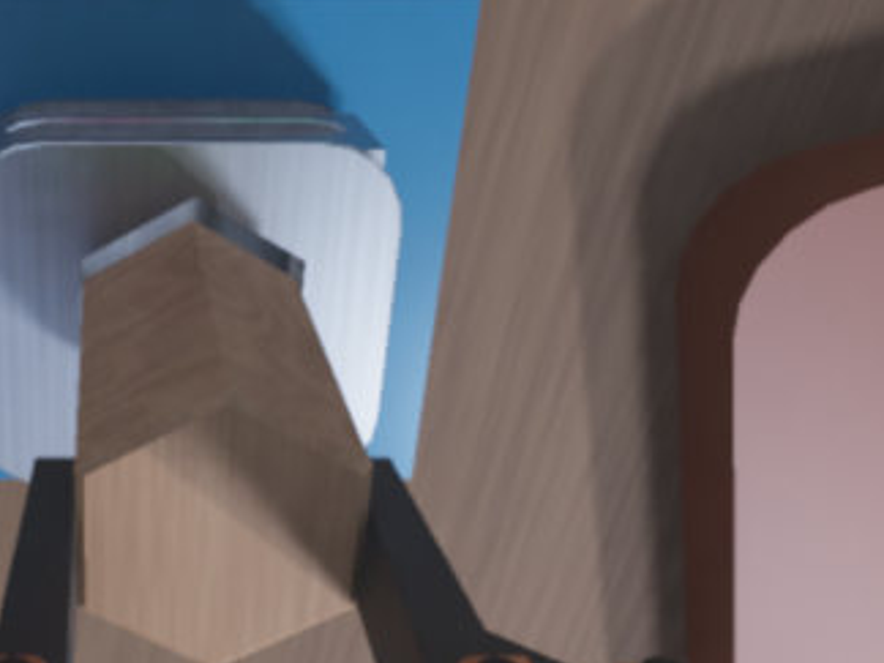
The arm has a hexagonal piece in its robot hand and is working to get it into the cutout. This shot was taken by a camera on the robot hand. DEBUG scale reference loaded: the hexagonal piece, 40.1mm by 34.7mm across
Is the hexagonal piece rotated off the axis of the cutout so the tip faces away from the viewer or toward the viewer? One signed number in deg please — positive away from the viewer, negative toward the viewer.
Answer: 0
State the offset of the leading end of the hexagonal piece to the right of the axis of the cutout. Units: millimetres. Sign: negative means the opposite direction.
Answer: -1
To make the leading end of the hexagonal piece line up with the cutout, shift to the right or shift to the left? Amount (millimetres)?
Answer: 1 mm right
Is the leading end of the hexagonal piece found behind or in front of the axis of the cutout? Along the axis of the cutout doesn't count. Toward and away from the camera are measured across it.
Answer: in front
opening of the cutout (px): (190, 321)
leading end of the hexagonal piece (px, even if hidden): (187, 333)
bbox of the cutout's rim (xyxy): [79, 205, 304, 427]
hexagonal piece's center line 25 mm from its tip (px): (197, 399)
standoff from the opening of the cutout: 8 mm
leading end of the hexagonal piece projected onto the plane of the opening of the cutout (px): (184, 315)
